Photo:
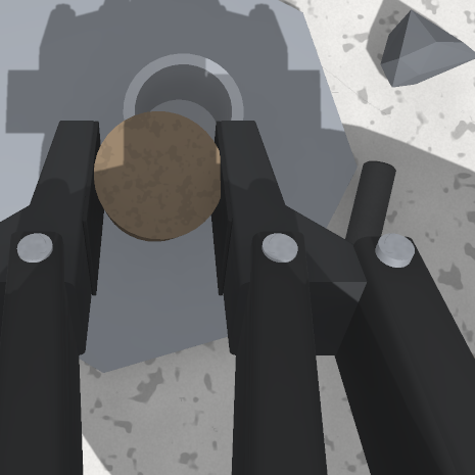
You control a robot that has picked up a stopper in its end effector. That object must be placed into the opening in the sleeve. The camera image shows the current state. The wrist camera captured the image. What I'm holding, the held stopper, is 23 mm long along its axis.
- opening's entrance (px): [183, 110]
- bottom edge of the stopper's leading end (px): [151, 236]
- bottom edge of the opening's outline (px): [183, 157]
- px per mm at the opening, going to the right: 4.9
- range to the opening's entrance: 11.9 cm
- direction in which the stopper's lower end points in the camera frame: [-0.07, 0.18, 0.98]
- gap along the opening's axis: 0.7 mm
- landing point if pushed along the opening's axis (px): [151, 197]
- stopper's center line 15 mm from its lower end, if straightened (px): [150, 183]
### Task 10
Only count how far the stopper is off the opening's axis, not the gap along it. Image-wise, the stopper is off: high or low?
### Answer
Low
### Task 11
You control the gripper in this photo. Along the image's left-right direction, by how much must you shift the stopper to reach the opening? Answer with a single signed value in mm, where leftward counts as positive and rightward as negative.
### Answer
-6.6 mm
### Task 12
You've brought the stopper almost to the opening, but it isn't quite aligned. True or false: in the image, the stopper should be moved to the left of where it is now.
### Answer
False
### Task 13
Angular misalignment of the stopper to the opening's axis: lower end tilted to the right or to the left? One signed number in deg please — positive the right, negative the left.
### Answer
-4
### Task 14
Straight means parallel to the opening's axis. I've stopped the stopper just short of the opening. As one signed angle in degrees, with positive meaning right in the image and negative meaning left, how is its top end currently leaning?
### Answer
4°
